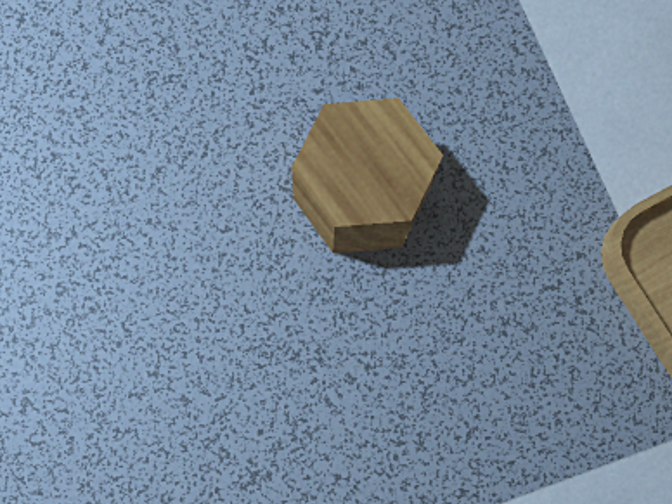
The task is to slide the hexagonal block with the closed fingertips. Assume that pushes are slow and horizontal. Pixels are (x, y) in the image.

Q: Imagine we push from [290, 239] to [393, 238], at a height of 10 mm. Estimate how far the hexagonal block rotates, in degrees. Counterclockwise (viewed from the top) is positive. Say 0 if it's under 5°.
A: 42
